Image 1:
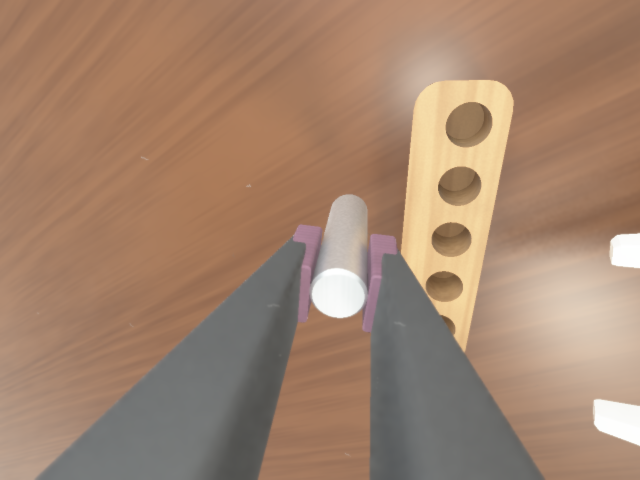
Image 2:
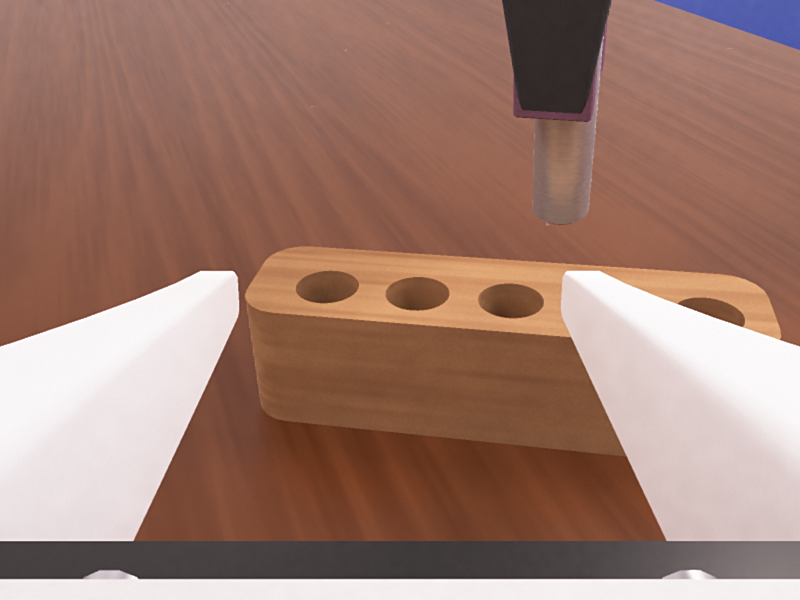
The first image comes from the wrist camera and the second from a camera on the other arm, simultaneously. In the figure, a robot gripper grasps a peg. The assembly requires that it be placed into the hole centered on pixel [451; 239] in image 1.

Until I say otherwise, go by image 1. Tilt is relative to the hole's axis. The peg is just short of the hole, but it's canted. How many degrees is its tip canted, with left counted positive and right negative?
+9.3°

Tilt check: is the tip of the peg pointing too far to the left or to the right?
left

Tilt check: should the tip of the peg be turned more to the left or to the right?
right

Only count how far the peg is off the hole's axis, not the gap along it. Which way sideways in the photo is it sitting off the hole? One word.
left

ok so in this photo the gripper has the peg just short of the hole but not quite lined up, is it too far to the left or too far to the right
too far to the left

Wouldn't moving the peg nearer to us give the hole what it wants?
No

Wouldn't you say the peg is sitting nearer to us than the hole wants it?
Yes

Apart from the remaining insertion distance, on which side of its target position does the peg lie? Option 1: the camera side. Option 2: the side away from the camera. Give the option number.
1
